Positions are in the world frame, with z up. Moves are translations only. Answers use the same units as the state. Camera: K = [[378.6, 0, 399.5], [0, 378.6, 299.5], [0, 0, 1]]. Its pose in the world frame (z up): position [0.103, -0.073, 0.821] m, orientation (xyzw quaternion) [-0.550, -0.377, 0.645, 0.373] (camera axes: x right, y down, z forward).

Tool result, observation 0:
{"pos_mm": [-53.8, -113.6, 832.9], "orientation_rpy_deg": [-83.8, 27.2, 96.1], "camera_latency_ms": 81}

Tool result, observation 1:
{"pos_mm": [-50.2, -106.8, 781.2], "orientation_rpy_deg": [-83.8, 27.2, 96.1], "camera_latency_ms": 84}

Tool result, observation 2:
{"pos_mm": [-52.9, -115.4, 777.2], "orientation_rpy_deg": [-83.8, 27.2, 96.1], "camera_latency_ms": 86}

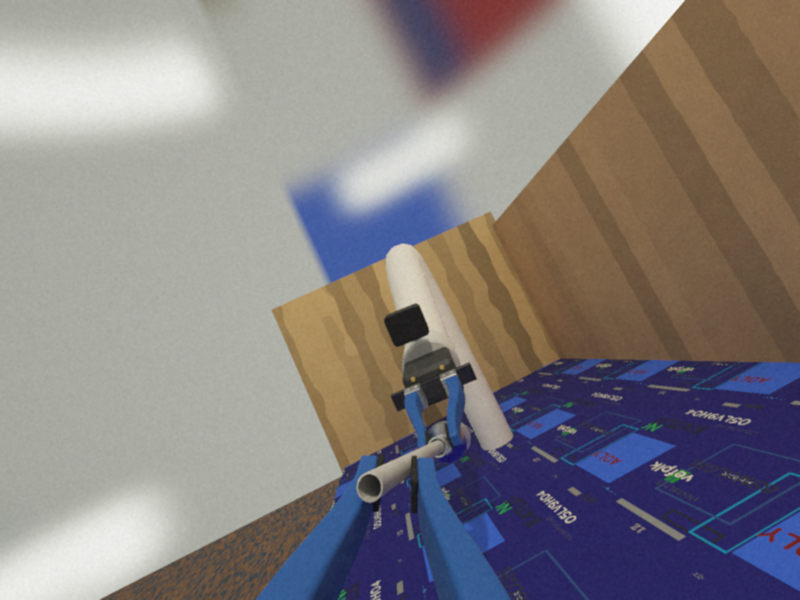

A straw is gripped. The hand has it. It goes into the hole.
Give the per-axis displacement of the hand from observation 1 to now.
[-2.7, -8.6, -4.0]

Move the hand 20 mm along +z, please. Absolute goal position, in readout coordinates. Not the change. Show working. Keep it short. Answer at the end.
Now at [-52.9, -115.4, 777.2]
Move by [0.0, 0.0, 20.0]
x: -52.9 + 0.0 = -52.9
y: -115.4 + 0.0 = -115.4
z: 777.2 + 20.0 = 797.2
Answer: [-52.9, -115.4, 797.2]

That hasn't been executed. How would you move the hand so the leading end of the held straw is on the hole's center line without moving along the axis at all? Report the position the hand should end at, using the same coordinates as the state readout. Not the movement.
[-52.8, -117.4, 776.9]
